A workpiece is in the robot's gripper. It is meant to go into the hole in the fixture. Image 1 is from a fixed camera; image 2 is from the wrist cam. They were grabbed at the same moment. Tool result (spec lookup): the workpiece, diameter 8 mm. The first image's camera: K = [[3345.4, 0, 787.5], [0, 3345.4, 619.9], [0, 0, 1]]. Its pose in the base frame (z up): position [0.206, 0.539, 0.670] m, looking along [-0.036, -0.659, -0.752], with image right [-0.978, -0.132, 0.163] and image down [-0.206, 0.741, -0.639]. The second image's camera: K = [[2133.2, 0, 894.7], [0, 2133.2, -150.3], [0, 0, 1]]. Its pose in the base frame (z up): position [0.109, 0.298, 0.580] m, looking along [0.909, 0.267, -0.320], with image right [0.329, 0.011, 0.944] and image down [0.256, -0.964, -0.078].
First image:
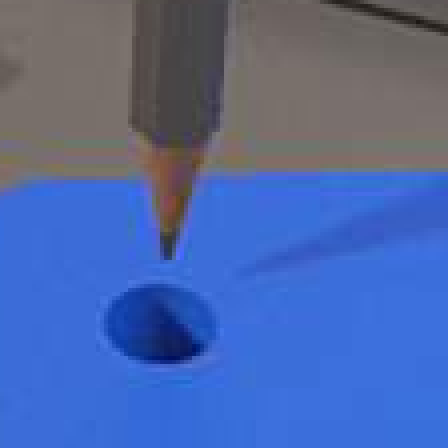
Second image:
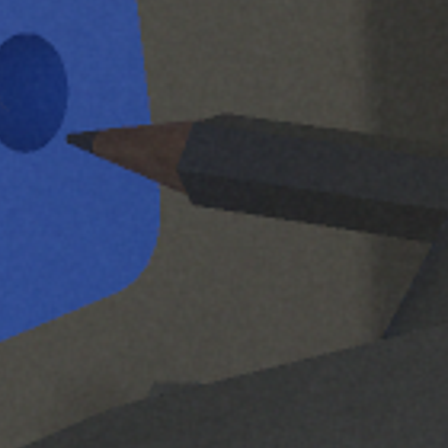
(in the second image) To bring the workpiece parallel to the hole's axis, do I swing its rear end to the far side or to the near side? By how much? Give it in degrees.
far side, 1 deg
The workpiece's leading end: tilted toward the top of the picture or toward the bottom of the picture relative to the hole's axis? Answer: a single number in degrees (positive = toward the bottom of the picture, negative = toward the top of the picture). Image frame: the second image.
-9
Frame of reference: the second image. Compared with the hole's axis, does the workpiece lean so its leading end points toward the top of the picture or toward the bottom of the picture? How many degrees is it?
up, 9 deg
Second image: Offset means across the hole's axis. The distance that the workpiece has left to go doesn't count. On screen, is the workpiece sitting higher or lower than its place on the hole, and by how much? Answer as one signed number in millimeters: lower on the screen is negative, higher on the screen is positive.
-4.0 mm
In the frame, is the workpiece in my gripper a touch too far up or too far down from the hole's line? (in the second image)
down
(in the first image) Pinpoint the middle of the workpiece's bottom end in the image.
(166, 258)
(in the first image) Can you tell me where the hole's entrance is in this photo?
(160, 324)
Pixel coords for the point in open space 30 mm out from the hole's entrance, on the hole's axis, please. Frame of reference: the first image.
(168, 73)
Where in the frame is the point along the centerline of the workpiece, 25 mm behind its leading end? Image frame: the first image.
(180, 21)
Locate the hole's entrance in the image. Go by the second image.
(26, 92)
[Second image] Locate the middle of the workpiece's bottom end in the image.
(68, 138)
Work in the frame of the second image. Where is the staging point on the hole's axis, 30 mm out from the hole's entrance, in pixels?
(326, 77)
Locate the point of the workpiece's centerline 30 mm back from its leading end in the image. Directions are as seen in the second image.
(368, 182)
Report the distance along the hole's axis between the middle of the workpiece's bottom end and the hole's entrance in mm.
4.4 mm
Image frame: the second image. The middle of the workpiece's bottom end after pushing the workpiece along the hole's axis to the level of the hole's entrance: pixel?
(26, 140)
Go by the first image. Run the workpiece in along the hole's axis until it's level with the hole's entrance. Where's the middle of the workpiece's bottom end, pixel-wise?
(165, 293)
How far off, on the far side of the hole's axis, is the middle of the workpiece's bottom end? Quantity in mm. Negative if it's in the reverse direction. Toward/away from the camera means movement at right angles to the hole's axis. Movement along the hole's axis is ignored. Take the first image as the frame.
+4.0
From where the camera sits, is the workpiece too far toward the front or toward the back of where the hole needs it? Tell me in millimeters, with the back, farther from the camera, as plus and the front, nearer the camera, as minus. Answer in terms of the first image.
+4.0 mm
